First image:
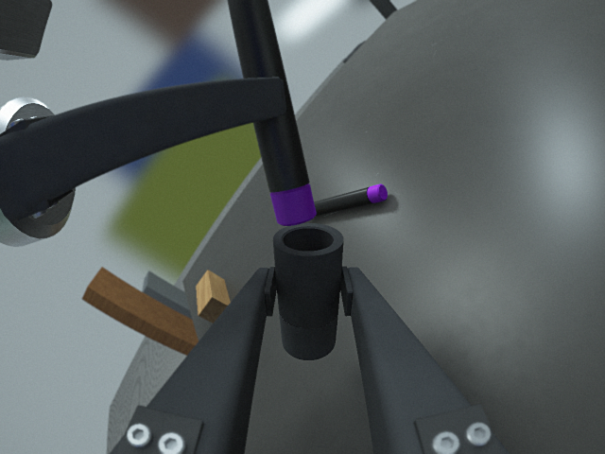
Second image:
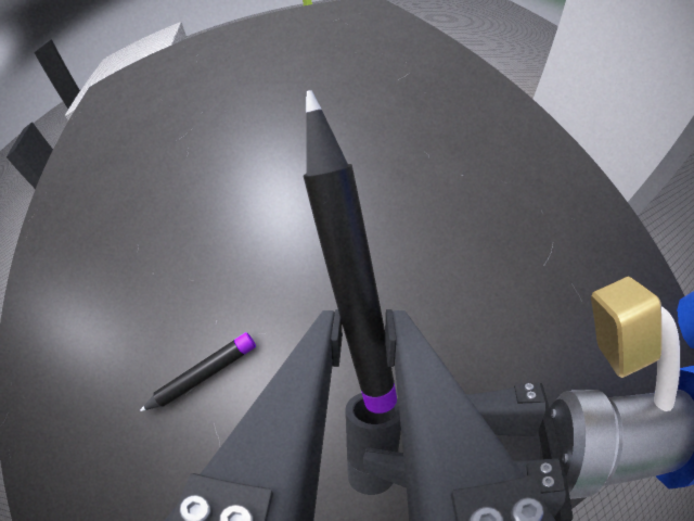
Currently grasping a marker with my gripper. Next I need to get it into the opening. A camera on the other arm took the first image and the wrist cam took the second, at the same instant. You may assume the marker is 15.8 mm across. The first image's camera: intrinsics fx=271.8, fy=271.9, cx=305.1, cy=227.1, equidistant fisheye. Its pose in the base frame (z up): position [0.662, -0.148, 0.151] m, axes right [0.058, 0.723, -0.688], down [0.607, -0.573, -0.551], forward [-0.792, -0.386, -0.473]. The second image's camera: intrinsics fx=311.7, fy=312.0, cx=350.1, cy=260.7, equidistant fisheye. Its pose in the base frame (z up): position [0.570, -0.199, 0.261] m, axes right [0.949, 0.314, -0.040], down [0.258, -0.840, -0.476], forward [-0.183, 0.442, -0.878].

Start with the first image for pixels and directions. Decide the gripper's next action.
Tilt the marker's tail end 12° right and 8° closer to the camera, pivoting on its leading end. Move the marker 4.4 mm right and 4.2 mm farther from the camera. Then push it straight in.
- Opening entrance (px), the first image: x=308, y=237
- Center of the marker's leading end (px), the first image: x=297, y=219
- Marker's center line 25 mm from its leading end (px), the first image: x=282, y=157
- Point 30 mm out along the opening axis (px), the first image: x=307, y=167
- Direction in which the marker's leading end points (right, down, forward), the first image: [0.21, 0.93, 0.30]
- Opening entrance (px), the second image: x=374, y=408
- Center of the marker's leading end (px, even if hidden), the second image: x=381, y=401
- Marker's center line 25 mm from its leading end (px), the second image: x=373, y=367
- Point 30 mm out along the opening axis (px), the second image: x=375, y=363
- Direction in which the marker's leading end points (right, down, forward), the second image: [0.20, 0.88, 0.42]
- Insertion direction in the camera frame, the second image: [0.02, 0.96, 0.28]
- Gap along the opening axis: 10.2 mm
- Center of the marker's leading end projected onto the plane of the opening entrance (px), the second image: x=380, y=415
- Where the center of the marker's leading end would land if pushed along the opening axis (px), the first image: x=297, y=242
